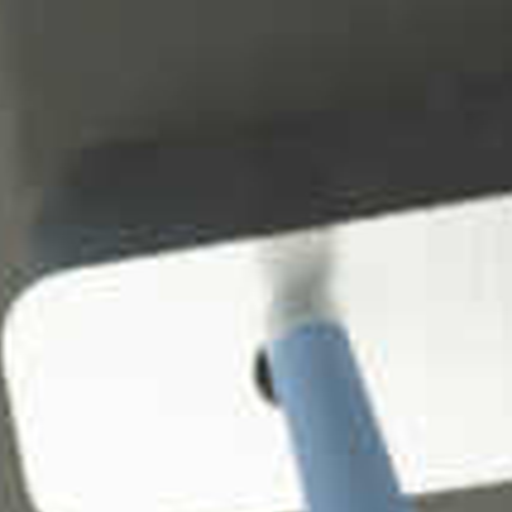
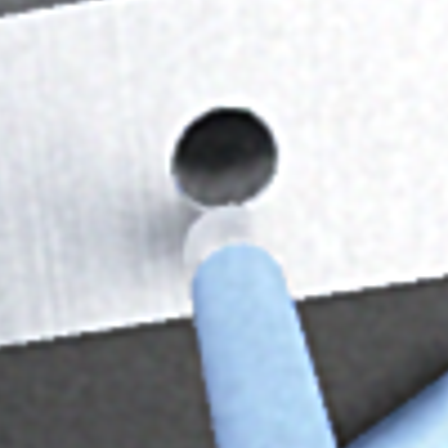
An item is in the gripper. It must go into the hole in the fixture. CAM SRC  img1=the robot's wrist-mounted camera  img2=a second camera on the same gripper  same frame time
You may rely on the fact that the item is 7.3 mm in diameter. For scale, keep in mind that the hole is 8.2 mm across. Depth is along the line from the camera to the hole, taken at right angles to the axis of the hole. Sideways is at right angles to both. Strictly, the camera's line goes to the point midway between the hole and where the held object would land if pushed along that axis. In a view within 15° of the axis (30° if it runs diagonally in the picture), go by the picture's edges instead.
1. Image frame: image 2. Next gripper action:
Shift the item 2 mm right and 6 mm to the near side. Then slide it straight in.
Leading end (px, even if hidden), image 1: [300, 317]
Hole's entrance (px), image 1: [297, 369]
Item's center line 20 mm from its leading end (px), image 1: [323, 399]
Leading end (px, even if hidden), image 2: [227, 245]
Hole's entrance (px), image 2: [225, 160]
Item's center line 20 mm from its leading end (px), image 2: [247, 328]
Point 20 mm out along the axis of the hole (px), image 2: [250, 239]
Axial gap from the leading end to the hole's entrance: 3 mm
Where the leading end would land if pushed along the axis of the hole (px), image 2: [224, 232]
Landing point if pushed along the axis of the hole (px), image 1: [297, 306]
